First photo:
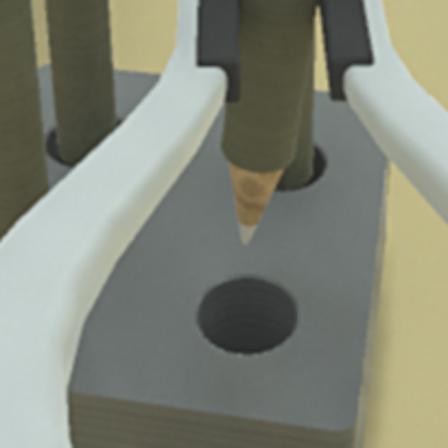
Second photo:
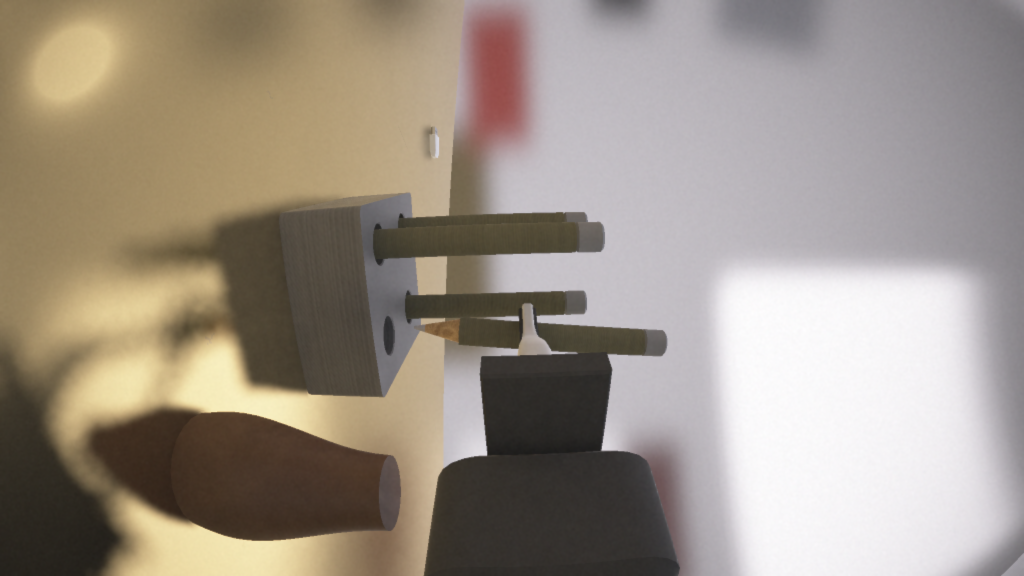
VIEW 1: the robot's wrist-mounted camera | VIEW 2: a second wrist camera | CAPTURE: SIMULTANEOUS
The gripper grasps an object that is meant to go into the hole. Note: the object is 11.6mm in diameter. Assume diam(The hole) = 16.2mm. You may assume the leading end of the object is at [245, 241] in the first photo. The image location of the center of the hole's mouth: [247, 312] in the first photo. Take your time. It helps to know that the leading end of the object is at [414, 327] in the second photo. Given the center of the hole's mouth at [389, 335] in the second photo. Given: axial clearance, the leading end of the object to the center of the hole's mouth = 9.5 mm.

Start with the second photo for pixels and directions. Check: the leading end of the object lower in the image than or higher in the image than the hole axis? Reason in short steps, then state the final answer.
Leading end at [414, 327], hole at [389, 335]
Gap along the axis ≈ 9.5 mm
Pushed straight in, it lands at [392, 327]
Its miss has a component of 7.7 px toward the top of the picture
Scale that way ≈ 2.4 px/mm
Offset = 7.7 / 2.4 = 3.2 mm
Answer: higher

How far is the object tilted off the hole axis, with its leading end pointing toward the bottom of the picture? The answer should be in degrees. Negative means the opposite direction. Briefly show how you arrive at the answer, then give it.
Leading end at [414, 327]
50 mm back along its center line: [533, 336]
If it were straight, that would be at [534, 324]
The difference has a component of 11.7 px toward the bottom of the picture
At about 2.42 px/mm, that's 11.7 / 2.42 = 4.8 mm
Its tail end leans asin(4.8 / 50) = 6° that way, so its leading end points toward the top of the picture
Answer: -6

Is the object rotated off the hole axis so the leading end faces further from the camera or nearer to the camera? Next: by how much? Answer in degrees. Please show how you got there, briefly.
If it were straight, the object would be seen about 77° from end-on
It's seen about 80° from end-on
Its tail end leans 80 - 77 = 3° further from the camera, so its leading end points nearer to the camera
Answer: 3 degrees nearer

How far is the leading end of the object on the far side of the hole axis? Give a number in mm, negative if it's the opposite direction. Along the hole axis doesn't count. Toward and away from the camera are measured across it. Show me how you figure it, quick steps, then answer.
The second photo: leading end at [414, 327], hole at [389, 335]
The first photo: leading end at [245, 241], hole at [247, 312]
Let g be the gap along the axis, d the offset away from the second photo's camera, and s the offset downward in the second photo
s ≈ -3.2 mm
In the second photo it looks 10.5 mm out along the axis: 0.96 g + 0.28 d = 10.5
In the first photo it looks -0.2 mm across the axis (right is positive): 0.52 d + 0.86 s = -0.2
Solving: g = 9.5 mm, d = 4.9 mm
Answer: +4.9
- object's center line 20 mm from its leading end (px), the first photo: [258, 144]
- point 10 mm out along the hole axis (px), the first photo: [246, 265]
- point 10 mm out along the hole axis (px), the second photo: [412, 335]
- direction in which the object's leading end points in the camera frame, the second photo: [-1.00, -0.07, -0.03]
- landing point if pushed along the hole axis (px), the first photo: [245, 285]

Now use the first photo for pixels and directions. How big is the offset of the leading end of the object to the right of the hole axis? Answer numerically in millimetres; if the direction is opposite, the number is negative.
-0.2
